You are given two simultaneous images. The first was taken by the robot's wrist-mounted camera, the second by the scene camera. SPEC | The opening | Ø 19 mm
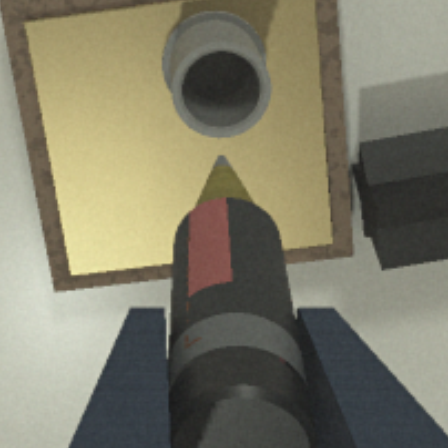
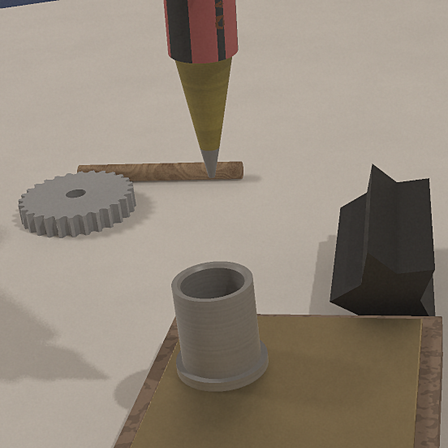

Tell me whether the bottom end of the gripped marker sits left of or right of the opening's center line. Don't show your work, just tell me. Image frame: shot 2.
right
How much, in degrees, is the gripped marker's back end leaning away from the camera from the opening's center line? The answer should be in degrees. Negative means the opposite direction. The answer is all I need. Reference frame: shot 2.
-4
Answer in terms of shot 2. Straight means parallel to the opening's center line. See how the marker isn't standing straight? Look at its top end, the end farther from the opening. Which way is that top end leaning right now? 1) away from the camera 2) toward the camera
2
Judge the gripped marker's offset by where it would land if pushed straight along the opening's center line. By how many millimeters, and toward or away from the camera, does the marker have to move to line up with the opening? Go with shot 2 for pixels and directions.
4.1 mm away from the camera.
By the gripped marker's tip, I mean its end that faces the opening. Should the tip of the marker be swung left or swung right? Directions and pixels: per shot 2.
It should be swung right.
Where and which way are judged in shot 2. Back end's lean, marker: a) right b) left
a
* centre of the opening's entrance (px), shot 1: (221, 90)
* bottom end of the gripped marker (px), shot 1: (221, 158)
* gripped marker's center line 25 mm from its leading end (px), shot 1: (225, 215)
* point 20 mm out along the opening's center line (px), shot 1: (228, 115)
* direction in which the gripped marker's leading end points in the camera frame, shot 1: [0.05, -0.39, 0.92]
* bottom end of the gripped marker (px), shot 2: (211, 176)
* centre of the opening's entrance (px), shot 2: (212, 280)
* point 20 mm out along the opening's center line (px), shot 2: (204, 219)
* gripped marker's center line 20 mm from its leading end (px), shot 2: (207, 108)
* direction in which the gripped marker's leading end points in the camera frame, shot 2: [0.04, 0.86, 0.50]
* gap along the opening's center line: 34.5 mm
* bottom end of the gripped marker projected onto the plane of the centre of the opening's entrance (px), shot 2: (225, 286)
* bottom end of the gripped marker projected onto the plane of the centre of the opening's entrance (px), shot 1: (211, 110)
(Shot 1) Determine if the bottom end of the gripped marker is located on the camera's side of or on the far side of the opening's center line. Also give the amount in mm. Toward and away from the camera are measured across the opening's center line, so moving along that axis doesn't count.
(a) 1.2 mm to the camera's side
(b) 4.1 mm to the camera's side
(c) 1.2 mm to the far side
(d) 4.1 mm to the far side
d
